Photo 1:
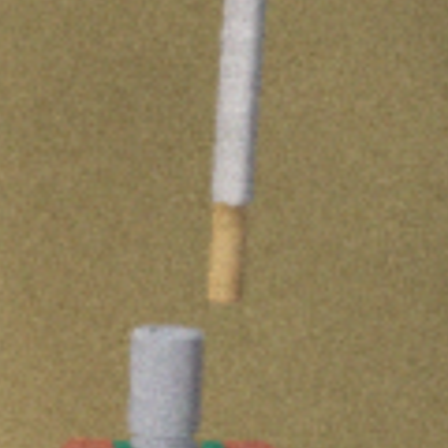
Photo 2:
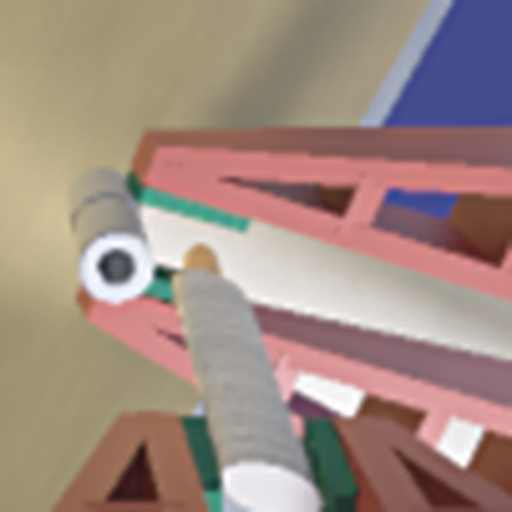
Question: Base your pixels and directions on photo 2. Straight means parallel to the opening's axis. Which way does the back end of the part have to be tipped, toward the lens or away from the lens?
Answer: Away from the lens
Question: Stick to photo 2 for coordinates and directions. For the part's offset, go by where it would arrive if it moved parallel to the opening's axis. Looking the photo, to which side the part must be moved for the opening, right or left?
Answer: Left
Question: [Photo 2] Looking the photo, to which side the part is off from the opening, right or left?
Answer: Right
